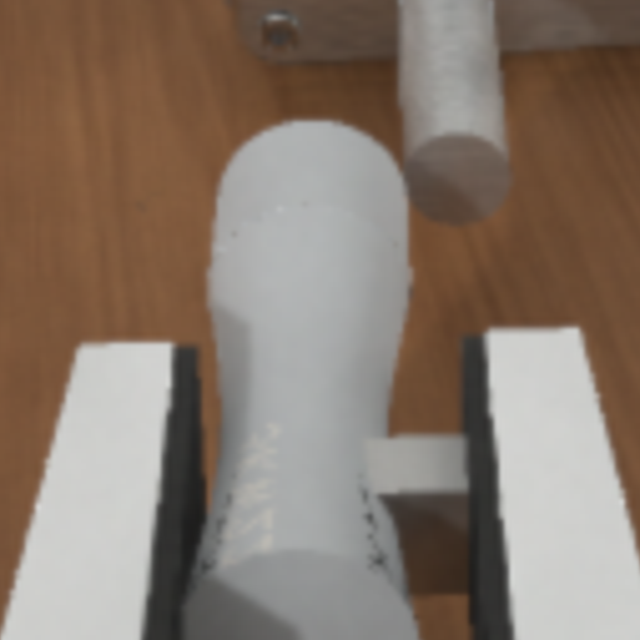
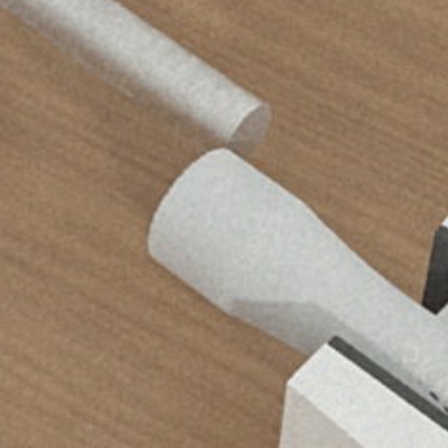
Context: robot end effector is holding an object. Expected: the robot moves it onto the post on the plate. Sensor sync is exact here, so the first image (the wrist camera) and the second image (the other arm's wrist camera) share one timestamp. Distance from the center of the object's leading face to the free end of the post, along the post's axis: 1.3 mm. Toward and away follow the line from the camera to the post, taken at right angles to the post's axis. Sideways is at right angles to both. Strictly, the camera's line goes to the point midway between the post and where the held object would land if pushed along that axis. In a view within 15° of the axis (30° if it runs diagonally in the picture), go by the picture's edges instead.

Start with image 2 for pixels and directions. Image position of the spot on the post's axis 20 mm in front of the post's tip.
(369, 220)
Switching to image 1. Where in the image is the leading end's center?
(312, 201)
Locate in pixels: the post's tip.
(457, 179)
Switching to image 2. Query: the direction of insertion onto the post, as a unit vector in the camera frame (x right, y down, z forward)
[-0.73, -0.48, 0.48]
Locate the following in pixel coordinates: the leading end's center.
(190, 203)
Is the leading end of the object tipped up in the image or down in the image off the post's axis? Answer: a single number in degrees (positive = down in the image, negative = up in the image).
0
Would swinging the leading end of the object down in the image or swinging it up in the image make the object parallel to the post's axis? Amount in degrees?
0 deg
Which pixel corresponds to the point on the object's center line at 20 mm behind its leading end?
(313, 292)
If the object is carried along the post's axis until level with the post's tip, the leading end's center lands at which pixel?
(182, 197)
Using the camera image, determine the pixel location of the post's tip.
(247, 135)
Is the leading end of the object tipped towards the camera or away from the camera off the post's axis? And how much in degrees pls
0 deg
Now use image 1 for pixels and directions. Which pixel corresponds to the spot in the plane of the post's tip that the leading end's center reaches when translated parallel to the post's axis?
(312, 192)
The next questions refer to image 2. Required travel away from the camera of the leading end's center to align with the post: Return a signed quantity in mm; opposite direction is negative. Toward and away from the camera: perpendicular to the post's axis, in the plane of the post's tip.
+5.9
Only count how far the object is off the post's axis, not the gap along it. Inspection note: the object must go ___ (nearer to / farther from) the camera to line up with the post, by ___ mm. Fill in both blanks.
Farther from, 5.9 mm
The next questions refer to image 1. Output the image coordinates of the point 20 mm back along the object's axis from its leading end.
(306, 356)
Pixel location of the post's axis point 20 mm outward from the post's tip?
(467, 331)
